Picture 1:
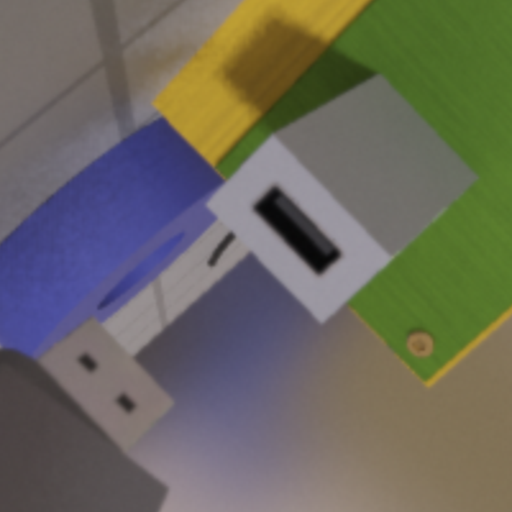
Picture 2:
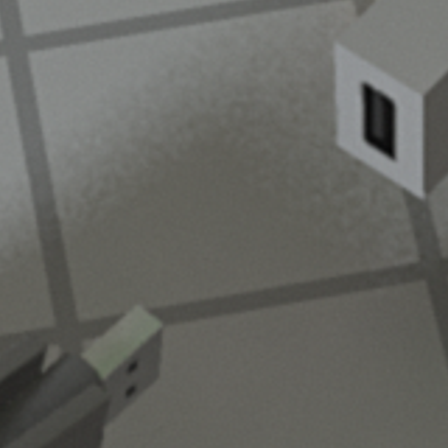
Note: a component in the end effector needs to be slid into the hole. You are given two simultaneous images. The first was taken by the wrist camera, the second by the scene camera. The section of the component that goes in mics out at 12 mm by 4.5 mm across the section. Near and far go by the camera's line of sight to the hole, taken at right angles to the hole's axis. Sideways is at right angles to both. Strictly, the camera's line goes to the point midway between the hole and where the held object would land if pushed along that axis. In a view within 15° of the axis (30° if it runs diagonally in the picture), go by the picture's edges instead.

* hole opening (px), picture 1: x=297, y=230
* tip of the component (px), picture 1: x=120, y=369
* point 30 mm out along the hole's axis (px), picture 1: x=183, y=315
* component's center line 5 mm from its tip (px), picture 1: x=95, y=392
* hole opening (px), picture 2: x=379, y=121
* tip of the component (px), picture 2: x=149, y=340
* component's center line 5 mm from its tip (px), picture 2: x=122, y=365
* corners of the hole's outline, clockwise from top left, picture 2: x=362, y=81, x=394, y=100, x=395, y=161, x=364, y=141
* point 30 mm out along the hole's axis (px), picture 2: x=231, y=270
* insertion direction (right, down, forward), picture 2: [0.63, -0.56, 0.54]
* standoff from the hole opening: 45 mm
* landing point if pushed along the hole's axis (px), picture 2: x=373, y=114
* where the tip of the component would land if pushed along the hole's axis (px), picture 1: x=306, y=230
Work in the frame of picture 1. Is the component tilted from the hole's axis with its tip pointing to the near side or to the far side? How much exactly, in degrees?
far side, 2°
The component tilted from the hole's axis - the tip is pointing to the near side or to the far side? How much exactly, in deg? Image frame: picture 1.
far side, 2°
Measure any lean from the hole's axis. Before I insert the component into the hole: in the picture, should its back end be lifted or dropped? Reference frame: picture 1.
Lifted
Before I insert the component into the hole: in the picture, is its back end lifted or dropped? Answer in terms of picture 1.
Dropped
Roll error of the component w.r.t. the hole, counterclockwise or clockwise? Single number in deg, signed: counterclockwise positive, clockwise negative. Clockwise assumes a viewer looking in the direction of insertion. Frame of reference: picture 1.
-5
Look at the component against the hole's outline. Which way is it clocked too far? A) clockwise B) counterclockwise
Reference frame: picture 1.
A
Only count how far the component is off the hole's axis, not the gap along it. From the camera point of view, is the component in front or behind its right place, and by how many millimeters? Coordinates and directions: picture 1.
In front, 1 mm
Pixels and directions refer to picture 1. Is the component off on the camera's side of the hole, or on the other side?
the camera's side
